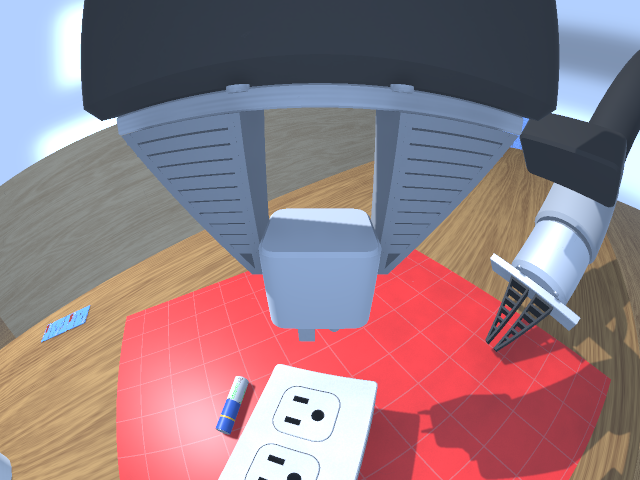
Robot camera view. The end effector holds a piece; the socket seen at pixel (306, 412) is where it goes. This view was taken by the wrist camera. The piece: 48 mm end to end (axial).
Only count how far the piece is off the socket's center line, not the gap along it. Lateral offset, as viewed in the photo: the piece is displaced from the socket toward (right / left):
Right
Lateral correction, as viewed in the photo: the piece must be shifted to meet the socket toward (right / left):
Left
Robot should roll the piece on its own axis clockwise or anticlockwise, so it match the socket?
clockwise
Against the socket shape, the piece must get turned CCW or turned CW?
CW
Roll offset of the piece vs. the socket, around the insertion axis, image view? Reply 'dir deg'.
ccw 17
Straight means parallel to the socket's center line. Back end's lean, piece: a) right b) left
a
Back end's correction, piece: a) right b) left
b
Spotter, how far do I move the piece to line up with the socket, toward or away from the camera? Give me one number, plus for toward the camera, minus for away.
+17.7 mm
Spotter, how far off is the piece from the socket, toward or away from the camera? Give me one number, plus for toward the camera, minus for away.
-17.7 mm
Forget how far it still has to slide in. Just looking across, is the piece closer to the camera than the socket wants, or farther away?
farther away
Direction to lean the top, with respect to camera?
Away from the camera.
